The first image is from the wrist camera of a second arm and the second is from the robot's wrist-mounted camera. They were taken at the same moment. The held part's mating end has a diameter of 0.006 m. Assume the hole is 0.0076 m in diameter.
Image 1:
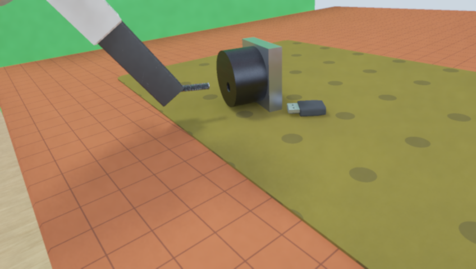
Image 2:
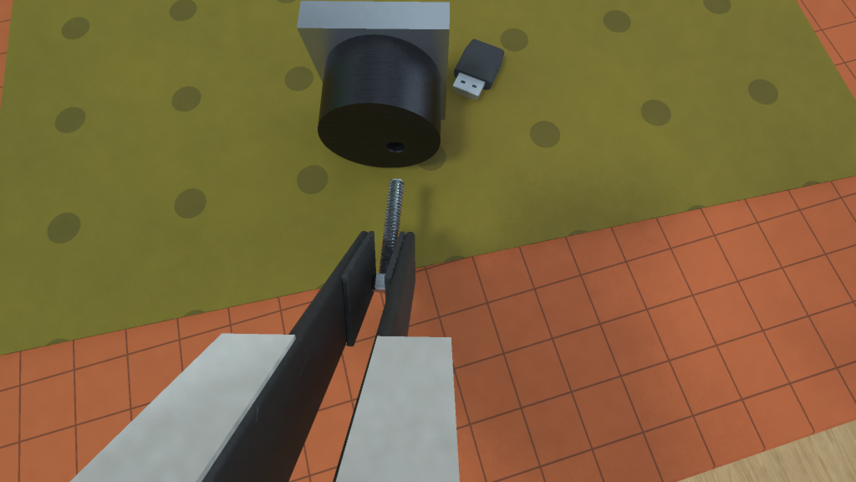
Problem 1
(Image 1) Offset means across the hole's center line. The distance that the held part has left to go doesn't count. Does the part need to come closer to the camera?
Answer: No.
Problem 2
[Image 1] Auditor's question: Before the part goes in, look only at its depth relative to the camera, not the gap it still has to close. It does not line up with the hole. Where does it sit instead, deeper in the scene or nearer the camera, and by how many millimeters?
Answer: Nearer the camera, 3 mm
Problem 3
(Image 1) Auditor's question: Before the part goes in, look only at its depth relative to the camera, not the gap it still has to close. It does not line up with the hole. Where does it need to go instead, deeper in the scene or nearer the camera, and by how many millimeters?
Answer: Deeper in the scene, 3 mm
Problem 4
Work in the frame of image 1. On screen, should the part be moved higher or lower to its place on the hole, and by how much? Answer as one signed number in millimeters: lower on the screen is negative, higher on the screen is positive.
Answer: -4 mm
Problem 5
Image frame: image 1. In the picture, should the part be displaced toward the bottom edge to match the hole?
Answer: Yes
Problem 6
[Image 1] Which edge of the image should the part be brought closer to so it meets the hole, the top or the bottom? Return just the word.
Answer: bottom
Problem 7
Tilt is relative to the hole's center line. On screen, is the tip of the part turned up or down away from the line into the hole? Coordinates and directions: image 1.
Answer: down
